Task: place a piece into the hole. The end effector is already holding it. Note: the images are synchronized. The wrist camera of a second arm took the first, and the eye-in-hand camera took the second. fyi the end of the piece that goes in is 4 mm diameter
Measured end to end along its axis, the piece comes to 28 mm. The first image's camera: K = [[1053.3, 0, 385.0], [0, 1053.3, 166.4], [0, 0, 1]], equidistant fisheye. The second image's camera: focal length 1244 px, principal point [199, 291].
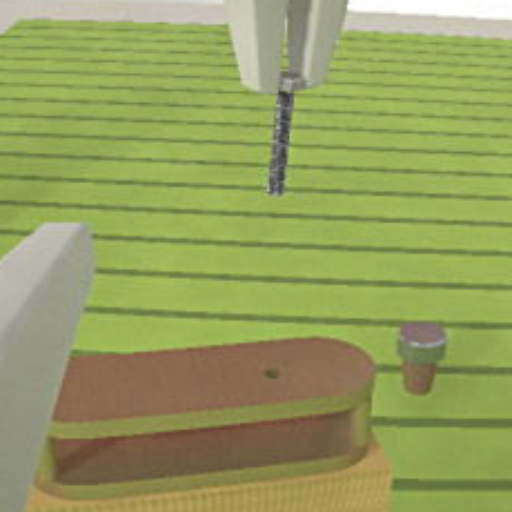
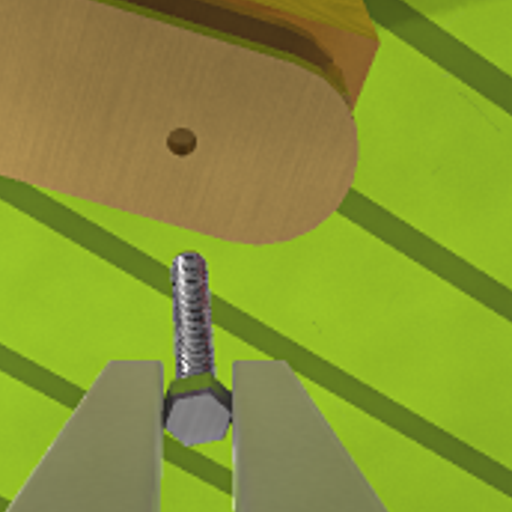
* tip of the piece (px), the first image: [275, 193]
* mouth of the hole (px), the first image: [272, 373]
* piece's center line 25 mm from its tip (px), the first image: [286, 86]
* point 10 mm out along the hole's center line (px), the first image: [273, 336]
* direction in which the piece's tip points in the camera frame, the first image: [-0.13, 0.92, 0.37]
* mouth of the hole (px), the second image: [181, 142]
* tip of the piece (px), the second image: [189, 265]
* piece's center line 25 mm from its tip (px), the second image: [197, 403]
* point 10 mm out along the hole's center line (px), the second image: [180, 169]
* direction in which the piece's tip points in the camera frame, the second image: [-0.04, -0.53, 0.85]
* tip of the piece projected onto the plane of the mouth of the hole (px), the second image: [191, 123]
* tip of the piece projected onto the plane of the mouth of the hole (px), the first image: [271, 366]
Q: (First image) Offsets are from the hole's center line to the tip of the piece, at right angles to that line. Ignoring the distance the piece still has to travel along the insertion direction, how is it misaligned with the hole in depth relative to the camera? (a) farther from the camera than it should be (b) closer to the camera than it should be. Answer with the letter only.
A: a
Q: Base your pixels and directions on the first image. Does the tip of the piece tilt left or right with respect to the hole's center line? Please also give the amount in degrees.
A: left, 4°
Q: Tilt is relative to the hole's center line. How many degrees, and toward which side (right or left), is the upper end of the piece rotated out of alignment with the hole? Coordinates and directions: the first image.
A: 4° to the right
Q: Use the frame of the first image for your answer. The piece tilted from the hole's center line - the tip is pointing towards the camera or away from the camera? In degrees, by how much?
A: away, 2°
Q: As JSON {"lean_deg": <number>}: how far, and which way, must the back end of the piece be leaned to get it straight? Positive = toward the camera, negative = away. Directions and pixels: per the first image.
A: {"lean_deg": -2}
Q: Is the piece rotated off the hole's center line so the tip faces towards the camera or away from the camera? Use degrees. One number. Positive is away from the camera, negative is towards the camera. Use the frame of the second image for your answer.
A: -4
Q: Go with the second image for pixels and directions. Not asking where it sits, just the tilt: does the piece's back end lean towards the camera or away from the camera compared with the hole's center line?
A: away
